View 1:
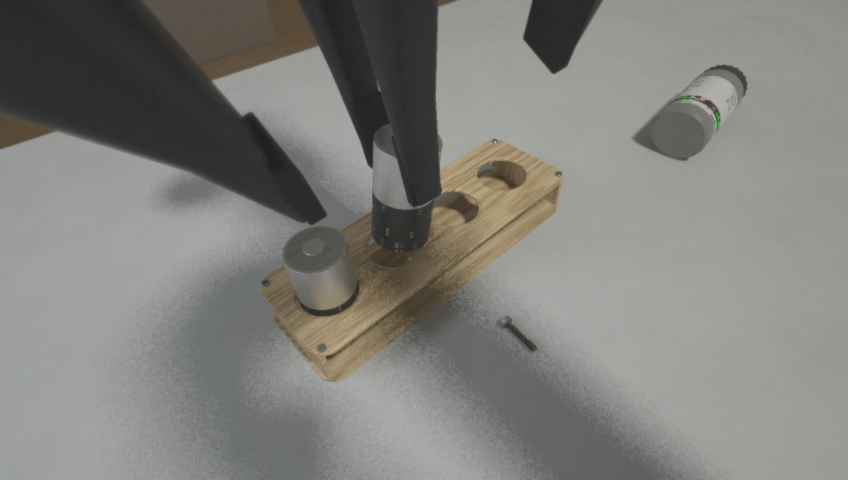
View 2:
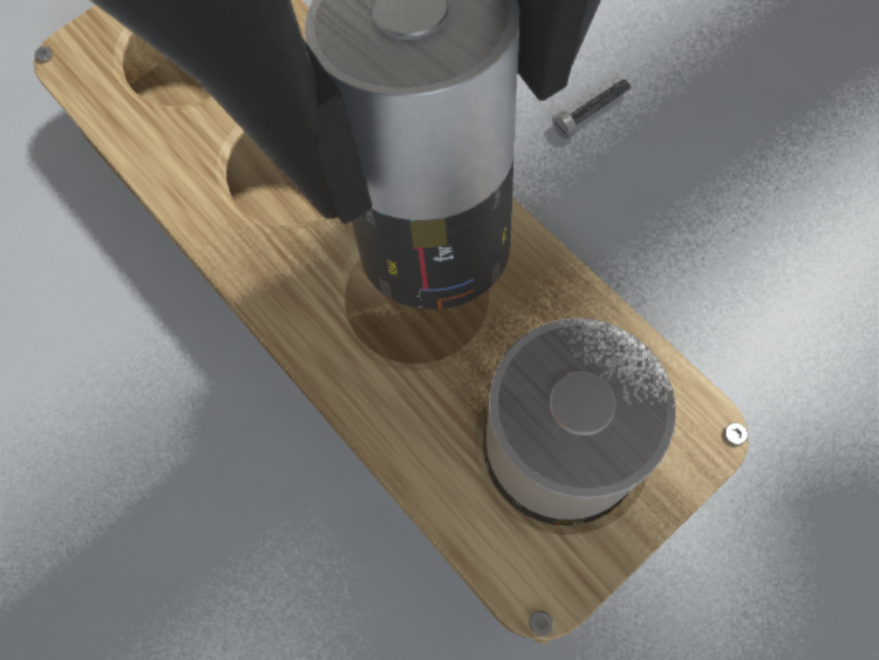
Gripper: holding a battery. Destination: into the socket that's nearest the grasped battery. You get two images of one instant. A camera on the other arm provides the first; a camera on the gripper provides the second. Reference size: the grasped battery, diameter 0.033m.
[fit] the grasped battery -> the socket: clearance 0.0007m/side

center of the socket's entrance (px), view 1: [395, 244]
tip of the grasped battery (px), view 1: [400, 231]
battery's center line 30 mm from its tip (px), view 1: [403, 190]
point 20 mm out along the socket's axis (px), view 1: [391, 220]
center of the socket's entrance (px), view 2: [416, 292]
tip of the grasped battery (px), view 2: [434, 245]
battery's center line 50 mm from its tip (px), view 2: [416, 70]
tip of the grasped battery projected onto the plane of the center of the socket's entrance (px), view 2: [437, 274]
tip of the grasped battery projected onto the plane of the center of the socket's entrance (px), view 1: [402, 250]

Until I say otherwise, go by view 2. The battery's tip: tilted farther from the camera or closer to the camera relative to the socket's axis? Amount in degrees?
closer, 9°

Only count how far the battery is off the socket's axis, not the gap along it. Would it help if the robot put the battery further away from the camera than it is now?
No

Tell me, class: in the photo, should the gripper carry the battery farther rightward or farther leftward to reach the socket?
It should carry it farther leftward.

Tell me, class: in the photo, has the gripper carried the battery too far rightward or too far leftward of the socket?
It has carried it too far rightward.

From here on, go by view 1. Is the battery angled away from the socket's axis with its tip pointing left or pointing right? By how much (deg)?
left, 9°

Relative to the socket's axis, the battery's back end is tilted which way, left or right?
right
